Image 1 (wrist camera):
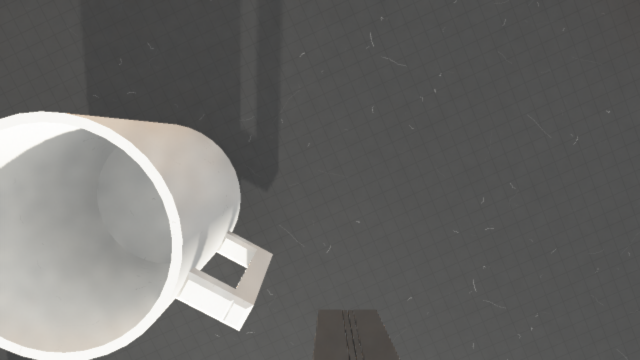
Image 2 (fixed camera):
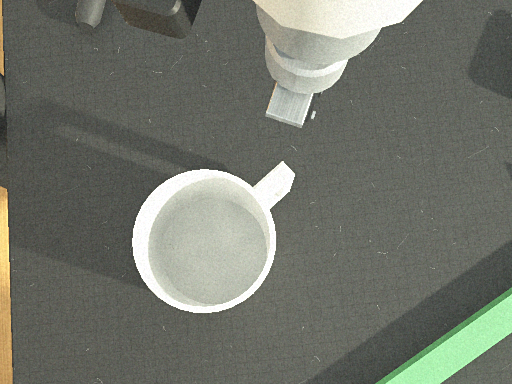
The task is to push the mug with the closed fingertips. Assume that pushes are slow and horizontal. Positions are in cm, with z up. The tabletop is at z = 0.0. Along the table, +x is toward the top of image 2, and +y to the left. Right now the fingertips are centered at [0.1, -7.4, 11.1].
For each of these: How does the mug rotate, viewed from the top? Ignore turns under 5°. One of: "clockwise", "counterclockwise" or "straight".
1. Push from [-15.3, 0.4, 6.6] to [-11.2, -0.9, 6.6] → straight
